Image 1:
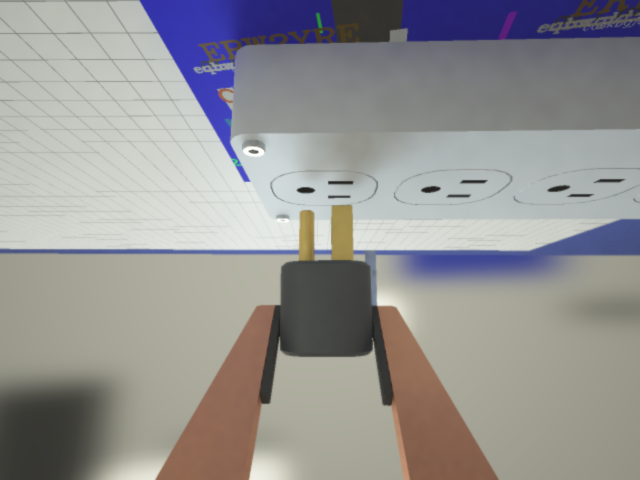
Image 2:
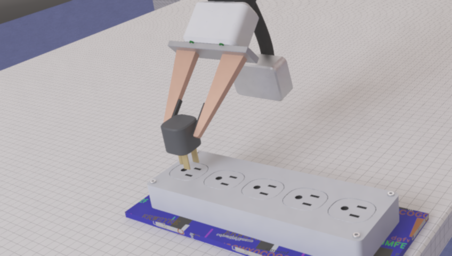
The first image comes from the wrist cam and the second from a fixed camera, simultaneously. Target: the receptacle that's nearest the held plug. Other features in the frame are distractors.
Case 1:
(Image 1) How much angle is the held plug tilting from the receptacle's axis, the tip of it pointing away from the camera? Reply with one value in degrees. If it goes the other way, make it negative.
-2

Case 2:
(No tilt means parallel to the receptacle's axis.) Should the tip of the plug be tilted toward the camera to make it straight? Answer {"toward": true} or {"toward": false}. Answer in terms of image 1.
{"toward": false}

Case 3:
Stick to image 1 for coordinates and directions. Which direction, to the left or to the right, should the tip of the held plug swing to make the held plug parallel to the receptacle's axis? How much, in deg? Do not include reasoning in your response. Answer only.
0°

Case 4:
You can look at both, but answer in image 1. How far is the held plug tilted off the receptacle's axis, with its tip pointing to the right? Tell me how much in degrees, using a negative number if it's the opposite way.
0
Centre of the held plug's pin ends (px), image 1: [325, 211]
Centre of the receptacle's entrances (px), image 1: [324, 190]
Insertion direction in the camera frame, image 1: [0.01, -0.98, 0.21]
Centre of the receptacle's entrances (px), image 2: [188, 171]
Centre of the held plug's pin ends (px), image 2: [187, 164]
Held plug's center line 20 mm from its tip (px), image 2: [183, 145]
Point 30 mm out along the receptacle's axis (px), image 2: [183, 141]
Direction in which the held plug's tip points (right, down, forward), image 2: [0.16, 0.89, 0.44]
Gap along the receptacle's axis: 6.8 mm
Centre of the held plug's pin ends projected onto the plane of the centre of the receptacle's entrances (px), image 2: [188, 171]
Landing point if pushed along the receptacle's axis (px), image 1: [325, 190]
